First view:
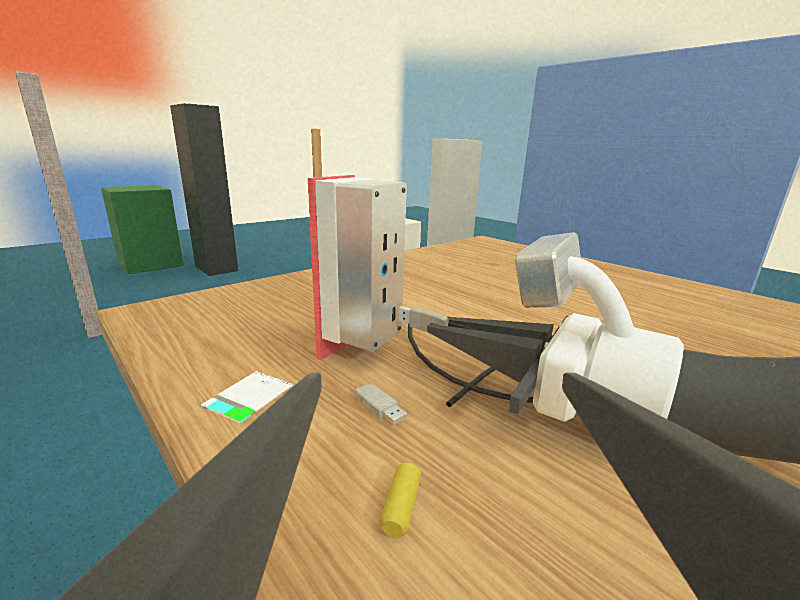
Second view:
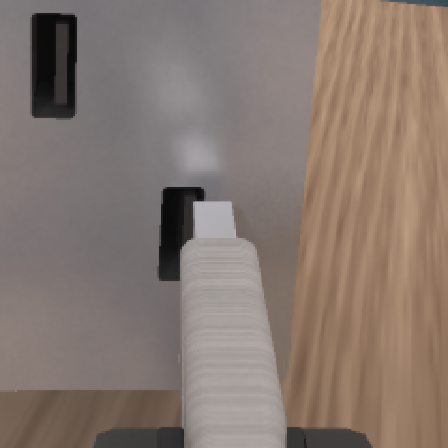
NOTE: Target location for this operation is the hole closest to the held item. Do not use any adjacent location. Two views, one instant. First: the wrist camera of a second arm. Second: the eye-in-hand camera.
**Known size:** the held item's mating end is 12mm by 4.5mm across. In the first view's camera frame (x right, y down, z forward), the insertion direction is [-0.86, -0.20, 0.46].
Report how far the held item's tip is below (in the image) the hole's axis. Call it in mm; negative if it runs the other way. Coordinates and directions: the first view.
-2.0
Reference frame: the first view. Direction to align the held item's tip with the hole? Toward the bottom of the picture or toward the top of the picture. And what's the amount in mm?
2.0 mm down
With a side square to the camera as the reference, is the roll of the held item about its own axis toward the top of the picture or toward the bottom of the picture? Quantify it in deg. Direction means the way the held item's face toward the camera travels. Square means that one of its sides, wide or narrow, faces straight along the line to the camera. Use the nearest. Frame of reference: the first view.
Can't tell exactly from this view: somewhere between 21.0° down and 54.0° down. A closer look or another angle would help.
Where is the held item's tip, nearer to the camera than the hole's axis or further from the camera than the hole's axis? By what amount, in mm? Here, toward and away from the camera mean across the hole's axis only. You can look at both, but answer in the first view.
2.6 mm further
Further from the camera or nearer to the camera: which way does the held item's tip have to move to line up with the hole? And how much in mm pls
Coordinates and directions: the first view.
2.6 mm nearer
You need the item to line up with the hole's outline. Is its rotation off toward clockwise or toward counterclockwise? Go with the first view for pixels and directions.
It's off toward counterclockwise.
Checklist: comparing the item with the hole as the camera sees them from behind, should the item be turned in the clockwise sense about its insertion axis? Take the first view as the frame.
Yes
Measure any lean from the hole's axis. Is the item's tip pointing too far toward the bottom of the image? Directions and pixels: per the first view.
No
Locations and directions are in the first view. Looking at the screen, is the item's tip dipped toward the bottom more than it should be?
No
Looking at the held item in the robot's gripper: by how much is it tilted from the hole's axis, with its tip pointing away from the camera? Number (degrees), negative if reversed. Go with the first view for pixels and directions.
+3.2
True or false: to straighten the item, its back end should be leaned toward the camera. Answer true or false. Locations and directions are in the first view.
false
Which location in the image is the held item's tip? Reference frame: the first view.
[399, 313]
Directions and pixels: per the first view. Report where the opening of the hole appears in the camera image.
[393, 314]
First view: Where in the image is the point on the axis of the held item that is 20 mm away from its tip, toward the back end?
[420, 318]
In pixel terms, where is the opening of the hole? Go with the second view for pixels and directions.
[181, 235]
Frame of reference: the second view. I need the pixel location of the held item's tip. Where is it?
[211, 246]
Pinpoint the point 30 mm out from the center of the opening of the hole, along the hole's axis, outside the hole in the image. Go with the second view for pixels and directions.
[207, 401]
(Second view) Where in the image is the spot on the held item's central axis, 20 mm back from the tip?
[221, 352]
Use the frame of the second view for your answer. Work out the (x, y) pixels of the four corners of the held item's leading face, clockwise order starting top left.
[192, 200], [232, 200], [230, 292], [192, 292]
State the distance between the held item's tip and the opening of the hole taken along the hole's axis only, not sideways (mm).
3.8
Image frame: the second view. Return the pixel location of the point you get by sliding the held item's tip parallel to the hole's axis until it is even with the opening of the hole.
[208, 230]
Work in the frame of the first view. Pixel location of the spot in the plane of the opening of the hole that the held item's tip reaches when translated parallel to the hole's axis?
[395, 312]
